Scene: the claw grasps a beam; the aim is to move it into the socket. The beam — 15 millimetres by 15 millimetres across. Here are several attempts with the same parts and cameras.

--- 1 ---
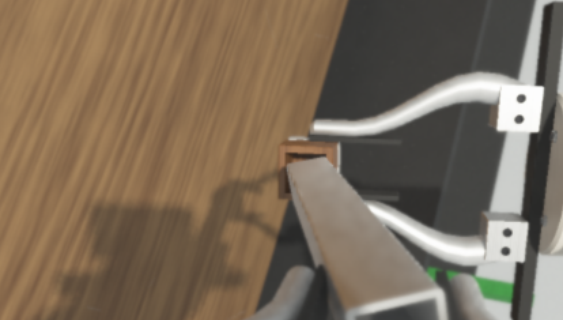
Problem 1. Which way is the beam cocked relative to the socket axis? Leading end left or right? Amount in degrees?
13° left
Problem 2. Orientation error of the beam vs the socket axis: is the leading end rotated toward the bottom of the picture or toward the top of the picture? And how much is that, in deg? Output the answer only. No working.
1° up
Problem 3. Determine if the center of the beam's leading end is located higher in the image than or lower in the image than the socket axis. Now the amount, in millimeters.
0.9 mm lower
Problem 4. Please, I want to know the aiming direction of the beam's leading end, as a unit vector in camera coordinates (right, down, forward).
[-0.20, -0.26, 0.94]
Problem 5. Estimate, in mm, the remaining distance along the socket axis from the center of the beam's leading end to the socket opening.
Can't tell exactly from nearly end-on: roughly 4 to 28 mm. A side view would settle it.

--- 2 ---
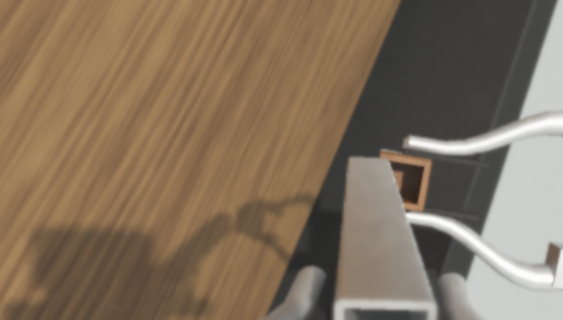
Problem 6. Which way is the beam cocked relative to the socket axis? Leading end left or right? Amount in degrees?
2° left
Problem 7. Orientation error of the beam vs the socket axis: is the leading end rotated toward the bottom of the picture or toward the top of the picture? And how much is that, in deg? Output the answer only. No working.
6° up
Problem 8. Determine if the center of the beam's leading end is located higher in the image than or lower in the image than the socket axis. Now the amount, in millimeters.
3.5 mm higher
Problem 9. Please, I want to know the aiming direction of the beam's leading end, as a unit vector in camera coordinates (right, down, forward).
[-0.03, -0.27, 0.96]
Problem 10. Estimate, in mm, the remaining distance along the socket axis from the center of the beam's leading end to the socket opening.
Can't tell exactly from nearly end-on: roughly 13 to 38 mm. A side view would settle it.
